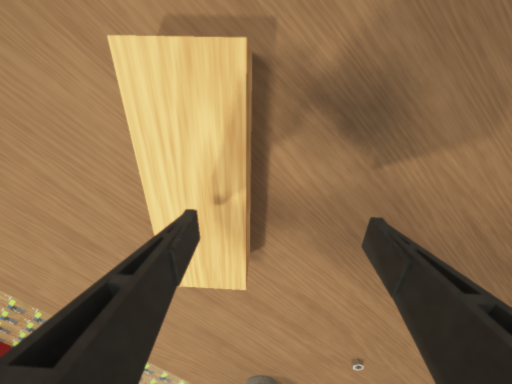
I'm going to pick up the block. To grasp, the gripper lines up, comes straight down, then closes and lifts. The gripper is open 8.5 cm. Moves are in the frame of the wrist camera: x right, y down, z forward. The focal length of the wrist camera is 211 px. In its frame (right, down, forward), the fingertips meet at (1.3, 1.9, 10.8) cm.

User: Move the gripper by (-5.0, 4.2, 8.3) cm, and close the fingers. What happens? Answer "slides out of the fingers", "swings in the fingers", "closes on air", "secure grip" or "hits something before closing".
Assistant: secure grip

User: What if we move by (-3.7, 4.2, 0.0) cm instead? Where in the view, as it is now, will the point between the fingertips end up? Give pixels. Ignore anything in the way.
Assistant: (208, 309)

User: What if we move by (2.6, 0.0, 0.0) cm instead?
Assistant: (331, 227)

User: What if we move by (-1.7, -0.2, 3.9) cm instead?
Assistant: (250, 215)

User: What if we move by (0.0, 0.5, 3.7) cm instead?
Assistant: (274, 225)
